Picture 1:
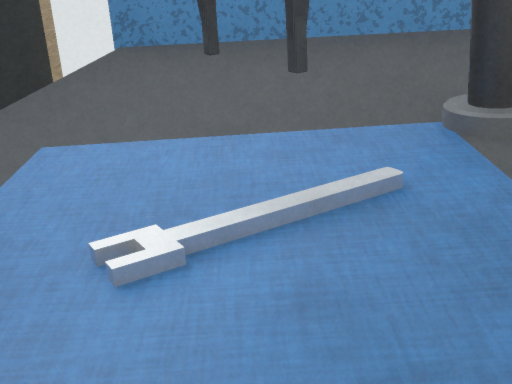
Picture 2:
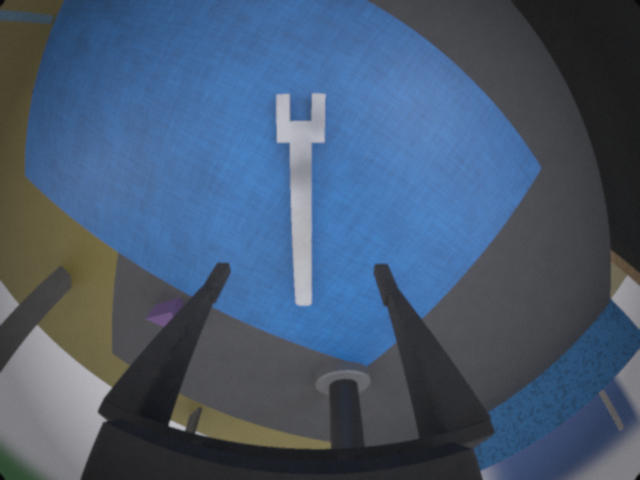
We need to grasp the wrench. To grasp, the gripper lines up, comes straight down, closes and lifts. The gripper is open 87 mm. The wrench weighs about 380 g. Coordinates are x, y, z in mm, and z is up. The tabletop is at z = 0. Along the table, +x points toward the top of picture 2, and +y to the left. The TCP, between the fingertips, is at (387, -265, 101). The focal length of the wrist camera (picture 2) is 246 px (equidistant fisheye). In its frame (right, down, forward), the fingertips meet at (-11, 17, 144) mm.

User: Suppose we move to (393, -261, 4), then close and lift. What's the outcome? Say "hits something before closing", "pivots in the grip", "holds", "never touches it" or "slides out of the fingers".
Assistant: holds
